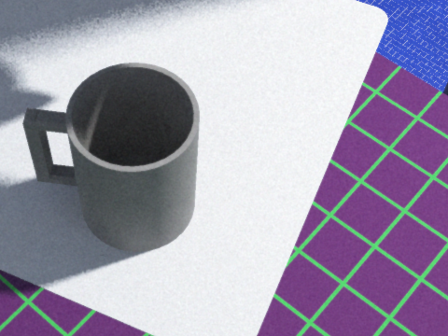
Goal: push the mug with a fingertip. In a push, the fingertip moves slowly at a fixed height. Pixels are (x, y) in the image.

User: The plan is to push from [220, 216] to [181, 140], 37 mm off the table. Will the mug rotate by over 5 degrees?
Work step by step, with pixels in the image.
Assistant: In the image, it goes mostly up.
The center of mass is at [126, 165]. Projected to the push's height, it's at [127, 171].
The push's line passes right of the center of mass.
Pushing up, right of the center of mass, turns it counterclockwise.
Answer: Yes.
